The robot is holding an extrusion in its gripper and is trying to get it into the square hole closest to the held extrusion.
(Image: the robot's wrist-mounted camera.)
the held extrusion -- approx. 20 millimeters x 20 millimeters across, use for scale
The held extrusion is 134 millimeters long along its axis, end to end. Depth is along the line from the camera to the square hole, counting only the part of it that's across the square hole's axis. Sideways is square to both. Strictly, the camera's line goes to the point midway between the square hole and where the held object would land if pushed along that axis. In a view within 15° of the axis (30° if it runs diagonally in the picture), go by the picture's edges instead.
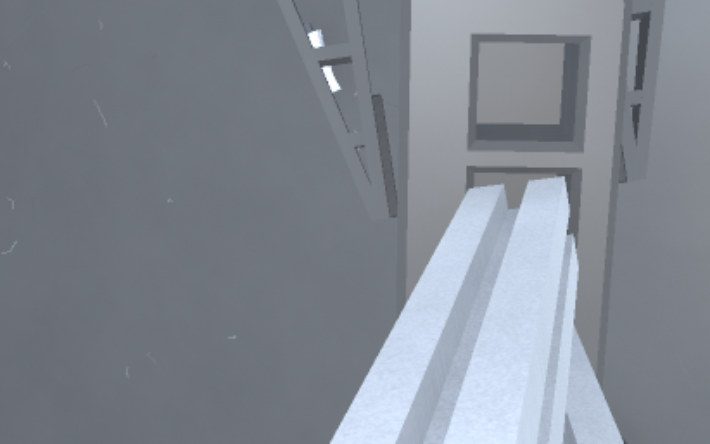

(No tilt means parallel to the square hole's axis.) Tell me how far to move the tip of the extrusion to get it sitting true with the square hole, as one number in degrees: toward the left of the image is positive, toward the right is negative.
11°
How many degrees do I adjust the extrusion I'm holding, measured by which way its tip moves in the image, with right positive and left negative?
-11°
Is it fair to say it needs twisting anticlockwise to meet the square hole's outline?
No
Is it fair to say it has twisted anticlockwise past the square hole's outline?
Yes
